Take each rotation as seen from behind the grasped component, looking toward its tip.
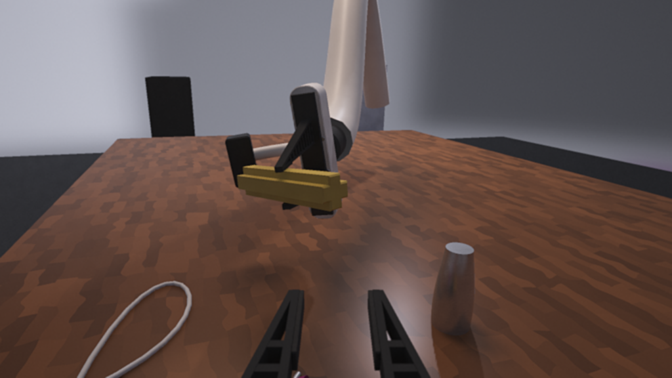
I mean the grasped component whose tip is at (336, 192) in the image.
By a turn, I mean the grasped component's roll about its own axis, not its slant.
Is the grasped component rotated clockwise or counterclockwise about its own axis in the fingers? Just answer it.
Counterclockwise
